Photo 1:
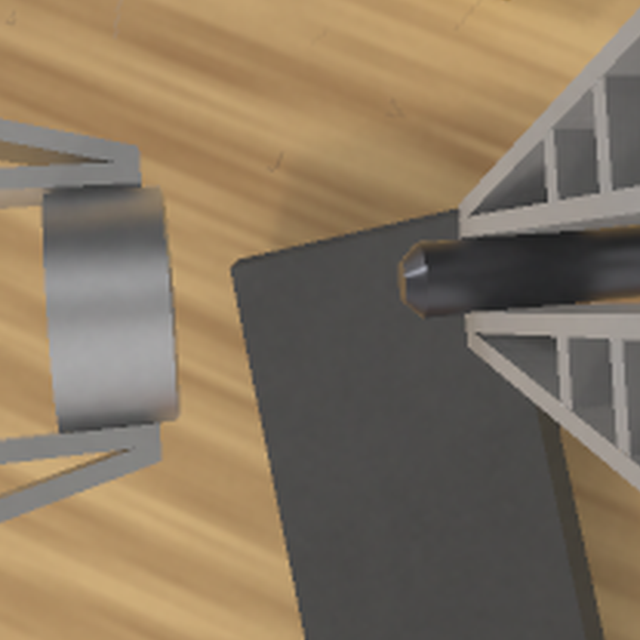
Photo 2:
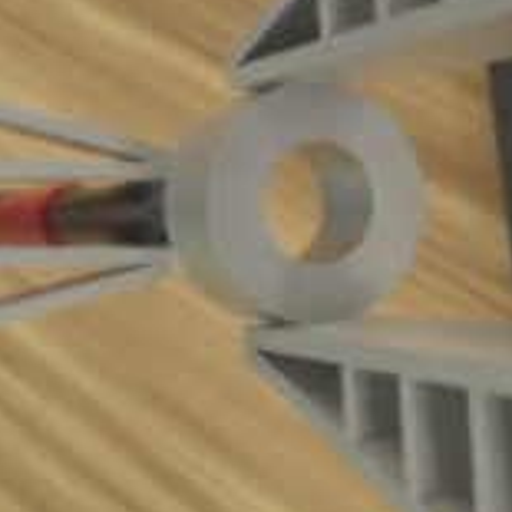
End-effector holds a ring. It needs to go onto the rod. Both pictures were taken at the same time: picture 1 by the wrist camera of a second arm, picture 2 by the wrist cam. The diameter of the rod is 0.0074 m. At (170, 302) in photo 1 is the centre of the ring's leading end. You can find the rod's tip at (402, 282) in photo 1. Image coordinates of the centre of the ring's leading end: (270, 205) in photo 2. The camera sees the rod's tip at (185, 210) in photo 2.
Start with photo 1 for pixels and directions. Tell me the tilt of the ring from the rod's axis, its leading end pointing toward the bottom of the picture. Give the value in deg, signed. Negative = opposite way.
0
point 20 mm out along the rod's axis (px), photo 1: (187, 301)
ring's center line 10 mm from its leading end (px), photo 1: (55, 313)
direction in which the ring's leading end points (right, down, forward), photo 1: [0.95, -0.07, 0.31]
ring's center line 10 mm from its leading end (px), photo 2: (317, 202)
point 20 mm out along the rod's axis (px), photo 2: (263, 205)
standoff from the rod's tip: 22 mm
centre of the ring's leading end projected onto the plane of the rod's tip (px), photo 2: (185, 210)
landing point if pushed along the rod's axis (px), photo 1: (402, 282)
